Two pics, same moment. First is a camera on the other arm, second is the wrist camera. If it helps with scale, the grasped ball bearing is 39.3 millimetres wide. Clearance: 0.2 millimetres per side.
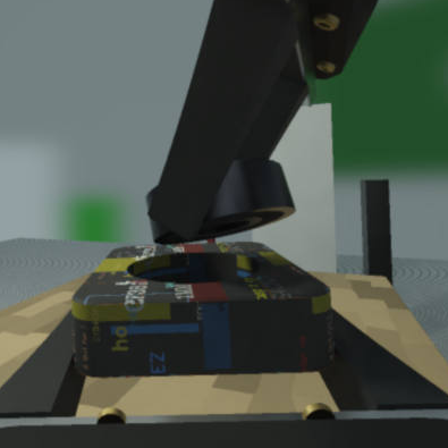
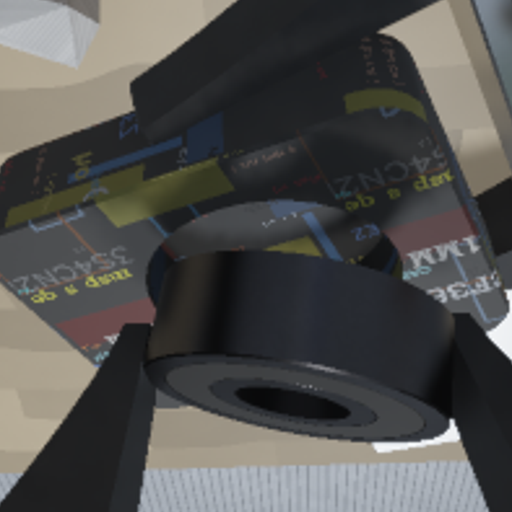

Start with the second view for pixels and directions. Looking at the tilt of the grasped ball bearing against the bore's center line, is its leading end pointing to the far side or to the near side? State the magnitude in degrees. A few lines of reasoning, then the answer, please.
If it were straight, the grasped ball bearing would be seen about 57° from end-on
It's seen about 72° from end-on
Its tail end leans 72 - 57 = 15° to the far side, so its leading end points to the near side
Answer: Near side, 15 degrees
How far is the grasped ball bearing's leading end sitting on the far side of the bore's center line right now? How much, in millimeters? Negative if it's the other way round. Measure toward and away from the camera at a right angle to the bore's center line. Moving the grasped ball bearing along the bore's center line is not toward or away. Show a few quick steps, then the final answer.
The second view: leading end at (304, 308), bore at (274, 283)
The first view: leading end at (223, 228), bore at (193, 265)
Let g be the gap along the axis, d the offset away from the second view's camera, and s the offset to the right in the second view
s ≈ 4.1 mm
In the second view it looks 3.5 mm out along the axis: 0.83 g + 0.56 d - 0.01 s = 3.5
In the first view it looks 8.8 mm across the axis (right is positive): -0.95 d - 0.3 s = 8.8
Solving: g = 11.4 mm, d = -10.6 mm
Answer: -10.6
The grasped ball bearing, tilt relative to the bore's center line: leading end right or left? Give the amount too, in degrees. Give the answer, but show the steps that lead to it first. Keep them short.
Leading end at (304, 308)
10 mm back along its center line: (294, 383)
If it were straight, that would be at (310, 376)
The difference has a component of 16.6 px left
At about 7.84 px/mm, that's 16.6 / 7.84 = 2.1 mm
Its tail end leans asin(2.1 / 10) = 12° that way, so its leading end points right
Answer: Right, 12 degrees
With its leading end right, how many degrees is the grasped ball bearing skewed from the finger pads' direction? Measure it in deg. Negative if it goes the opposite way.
12
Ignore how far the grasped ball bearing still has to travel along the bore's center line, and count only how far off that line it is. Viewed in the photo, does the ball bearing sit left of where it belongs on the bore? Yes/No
No
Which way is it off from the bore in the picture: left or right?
Right
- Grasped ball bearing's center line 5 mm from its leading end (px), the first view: (218, 210)
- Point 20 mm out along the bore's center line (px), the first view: (189, 197)
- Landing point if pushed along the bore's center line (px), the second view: (298, 240)
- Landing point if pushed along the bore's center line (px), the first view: (225, 269)
